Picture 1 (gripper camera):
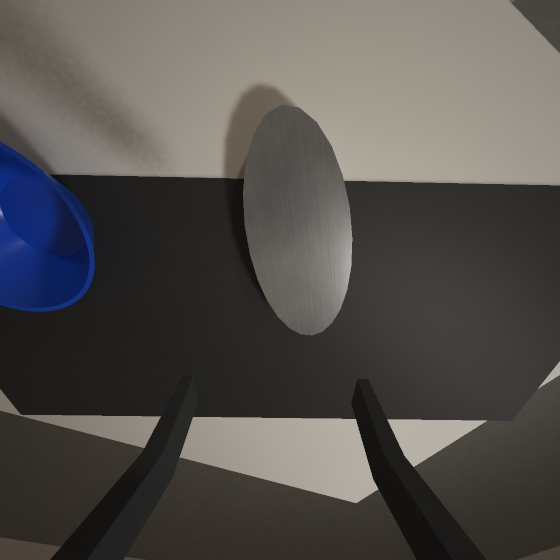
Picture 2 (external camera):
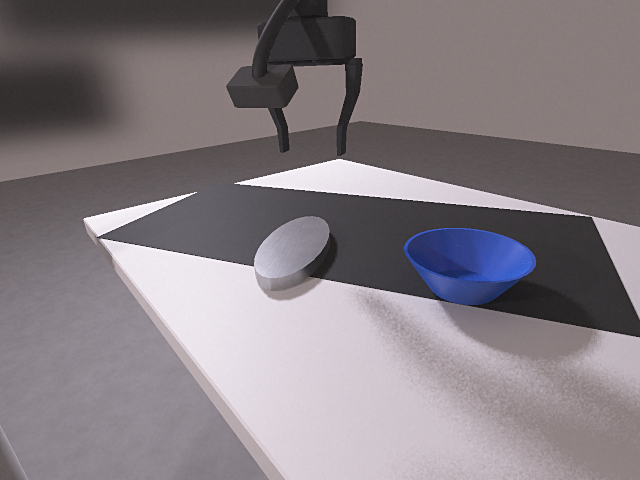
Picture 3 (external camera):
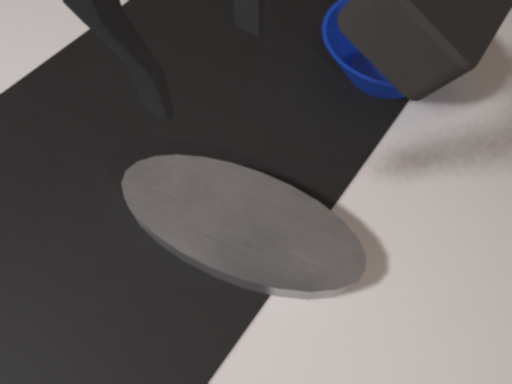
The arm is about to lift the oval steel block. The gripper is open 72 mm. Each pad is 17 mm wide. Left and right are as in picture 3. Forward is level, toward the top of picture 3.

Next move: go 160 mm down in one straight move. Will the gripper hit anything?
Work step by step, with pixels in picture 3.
Path of the gripper's tip: (207, 67) to (225, 210)
Height above the table: 128 mm to -32 mm
After 112 mm, a finger hits the oval steel block at (181, 208).
Answer: Yes.
